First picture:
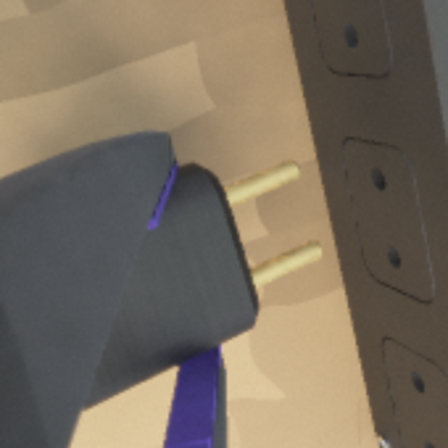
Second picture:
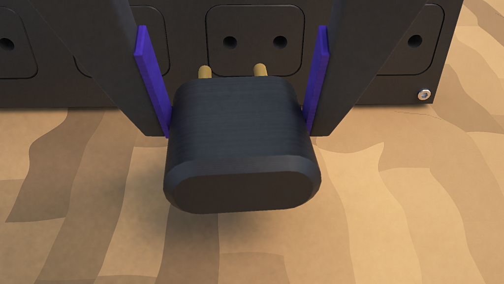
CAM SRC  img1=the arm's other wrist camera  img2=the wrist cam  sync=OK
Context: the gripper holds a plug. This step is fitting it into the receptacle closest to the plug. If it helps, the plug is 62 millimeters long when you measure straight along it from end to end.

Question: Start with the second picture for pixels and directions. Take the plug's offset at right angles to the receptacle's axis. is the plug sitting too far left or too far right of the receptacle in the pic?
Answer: too far left
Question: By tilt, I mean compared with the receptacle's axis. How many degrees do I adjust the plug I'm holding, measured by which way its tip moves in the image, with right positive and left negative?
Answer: 3.5°
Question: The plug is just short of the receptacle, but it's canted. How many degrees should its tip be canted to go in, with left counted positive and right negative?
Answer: -3.5°
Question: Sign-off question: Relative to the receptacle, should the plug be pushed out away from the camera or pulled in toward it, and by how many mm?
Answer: In toward the camera, 1.5 mm
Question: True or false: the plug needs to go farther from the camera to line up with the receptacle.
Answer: False
